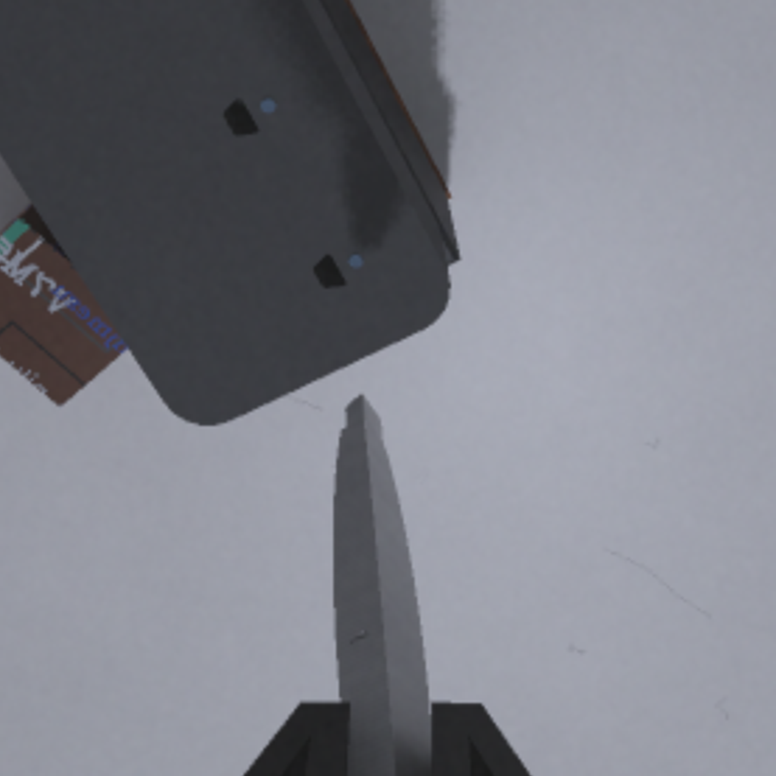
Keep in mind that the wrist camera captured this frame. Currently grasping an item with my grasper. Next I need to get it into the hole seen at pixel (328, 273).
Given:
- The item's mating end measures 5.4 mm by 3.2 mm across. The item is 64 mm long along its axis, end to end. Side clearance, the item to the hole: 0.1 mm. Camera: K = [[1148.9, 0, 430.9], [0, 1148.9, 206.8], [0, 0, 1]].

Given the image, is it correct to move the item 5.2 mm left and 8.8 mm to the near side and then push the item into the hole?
Not yet. Tilt the item's back end 4 deg left and 10 deg to the near side, pivoting on its tip. Then make that move, and guide it straight in.

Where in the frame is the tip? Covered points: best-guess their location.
(361, 411)

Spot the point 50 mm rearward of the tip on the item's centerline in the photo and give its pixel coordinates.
(390, 763)

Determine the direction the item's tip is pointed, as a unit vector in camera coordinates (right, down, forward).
[-0.11, -0.50, 0.86]

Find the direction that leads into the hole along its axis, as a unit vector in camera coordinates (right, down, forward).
[-0.06, -0.33, 0.94]

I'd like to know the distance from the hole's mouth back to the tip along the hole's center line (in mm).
24.6 mm

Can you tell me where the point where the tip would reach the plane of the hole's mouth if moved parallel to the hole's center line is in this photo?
(361, 328)
